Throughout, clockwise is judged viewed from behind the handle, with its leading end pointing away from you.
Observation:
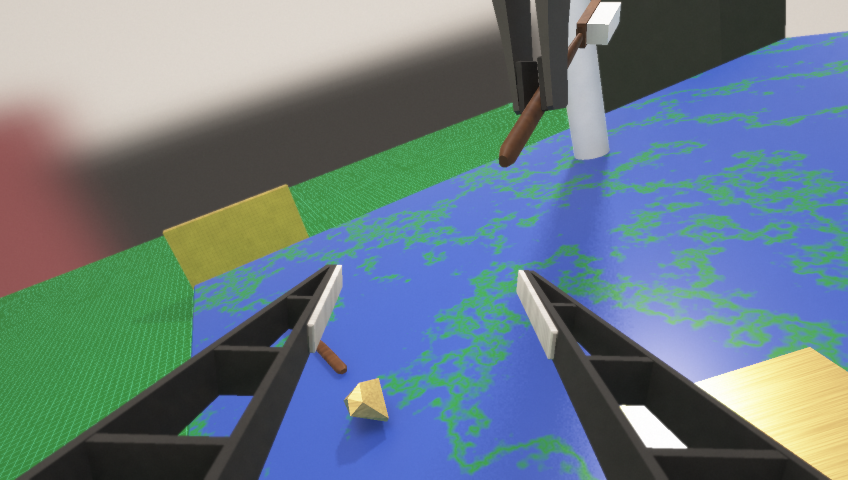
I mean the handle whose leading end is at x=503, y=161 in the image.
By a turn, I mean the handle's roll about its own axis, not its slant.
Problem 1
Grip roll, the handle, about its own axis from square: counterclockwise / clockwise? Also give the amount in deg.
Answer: counterclockwise, 16 degrees

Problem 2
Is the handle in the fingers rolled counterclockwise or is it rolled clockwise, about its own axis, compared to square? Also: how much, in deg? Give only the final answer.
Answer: counterclockwise, 16 degrees
